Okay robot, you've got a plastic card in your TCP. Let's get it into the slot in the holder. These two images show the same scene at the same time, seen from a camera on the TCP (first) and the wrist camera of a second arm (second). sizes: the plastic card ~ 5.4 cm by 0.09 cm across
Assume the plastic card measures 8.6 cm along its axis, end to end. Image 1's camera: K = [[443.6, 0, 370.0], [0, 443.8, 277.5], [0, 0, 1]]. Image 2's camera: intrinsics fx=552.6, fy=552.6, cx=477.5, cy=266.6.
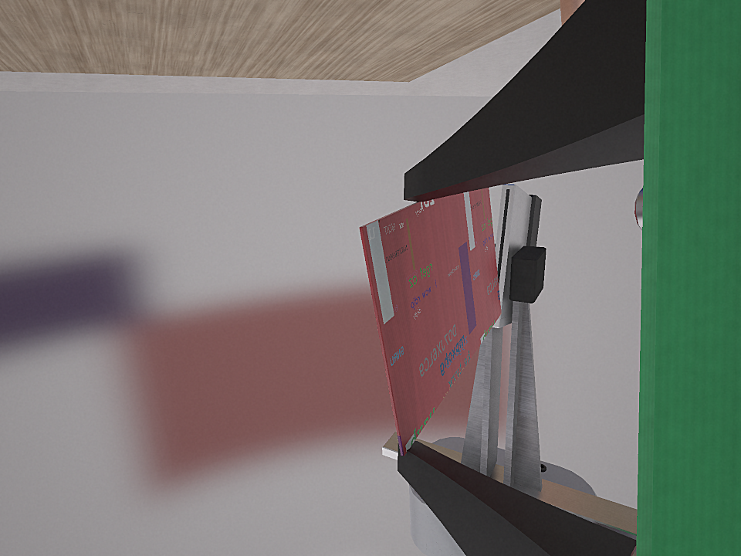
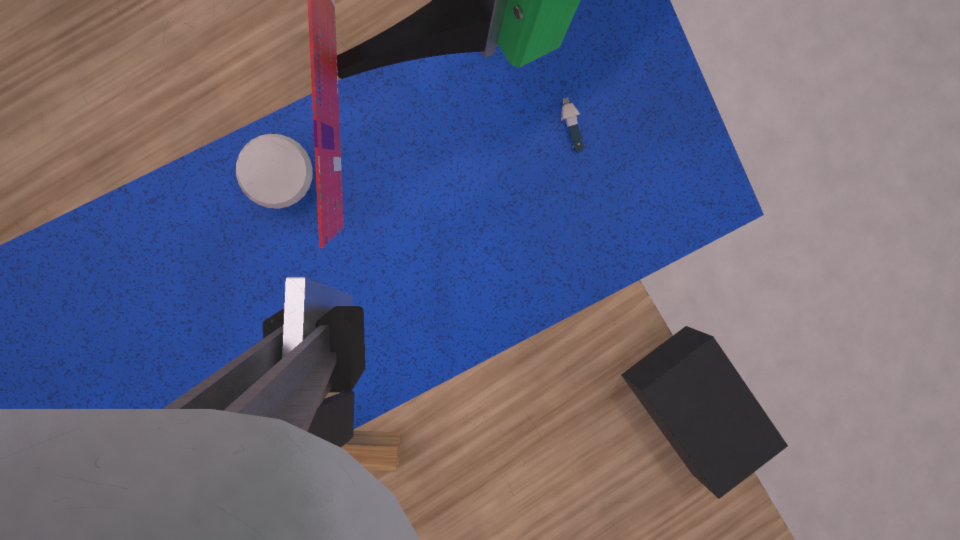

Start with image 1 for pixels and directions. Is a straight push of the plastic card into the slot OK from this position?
No. Swing the plastic card's tail end 18° up in the image, pivoting on its leading end. Roll it 7° clockwise, as seen from its tail end. Move the plastic card 1.7 mm left and 3.3 mm down in the image. Then push it straight in.

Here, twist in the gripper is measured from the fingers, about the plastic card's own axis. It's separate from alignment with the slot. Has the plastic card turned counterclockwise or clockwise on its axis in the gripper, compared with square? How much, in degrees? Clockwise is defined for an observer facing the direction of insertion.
counterclockwise, 1°
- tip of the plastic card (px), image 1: (493, 245)
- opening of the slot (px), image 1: (500, 256)
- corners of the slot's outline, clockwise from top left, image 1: (506, 191), (509, 191), (494, 320), (491, 319)
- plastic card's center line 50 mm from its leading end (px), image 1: (444, 292)
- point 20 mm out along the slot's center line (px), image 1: (487, 254)
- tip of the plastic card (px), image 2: (333, 236)
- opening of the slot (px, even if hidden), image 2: (324, 287)
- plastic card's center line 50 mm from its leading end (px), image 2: (326, 82)
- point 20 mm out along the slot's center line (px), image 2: (326, 227)
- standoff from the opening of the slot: 17.6 mm
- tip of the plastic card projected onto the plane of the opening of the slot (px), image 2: (331, 288)
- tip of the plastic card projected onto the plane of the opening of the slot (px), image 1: (504, 248)
